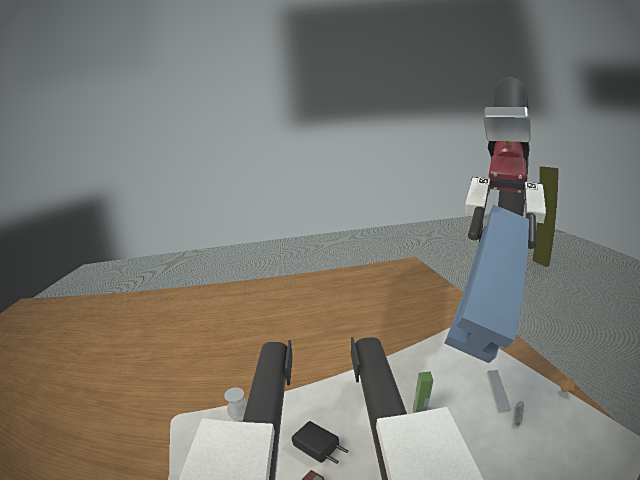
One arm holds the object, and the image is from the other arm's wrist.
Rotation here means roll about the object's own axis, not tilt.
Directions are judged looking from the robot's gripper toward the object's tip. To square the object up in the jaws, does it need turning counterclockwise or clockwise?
clockwise
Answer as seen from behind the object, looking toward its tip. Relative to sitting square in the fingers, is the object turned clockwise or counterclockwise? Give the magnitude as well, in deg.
counterclockwise, 17°
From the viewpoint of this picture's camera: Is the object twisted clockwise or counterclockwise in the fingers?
clockwise
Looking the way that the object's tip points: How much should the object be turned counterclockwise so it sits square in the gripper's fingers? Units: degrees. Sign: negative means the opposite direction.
-17
